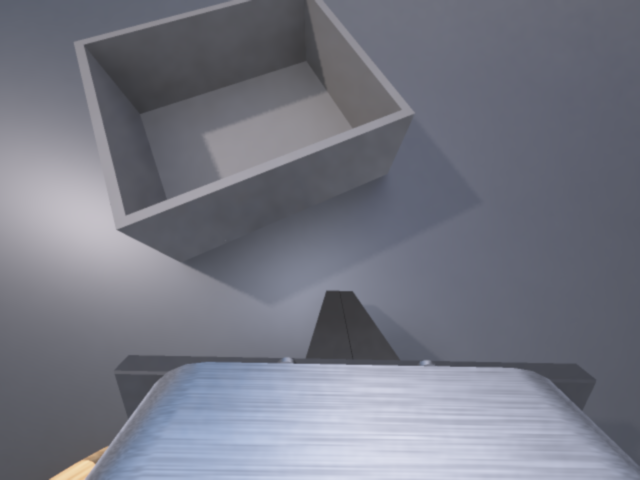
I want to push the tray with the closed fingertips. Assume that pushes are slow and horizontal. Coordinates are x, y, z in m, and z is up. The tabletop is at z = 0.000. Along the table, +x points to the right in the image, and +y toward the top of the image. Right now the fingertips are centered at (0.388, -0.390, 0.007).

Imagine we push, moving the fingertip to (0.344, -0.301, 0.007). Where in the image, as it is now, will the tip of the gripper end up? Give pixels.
(259, 142)

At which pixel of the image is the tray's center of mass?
(250, 123)

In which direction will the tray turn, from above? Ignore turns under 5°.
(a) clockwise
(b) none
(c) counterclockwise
b
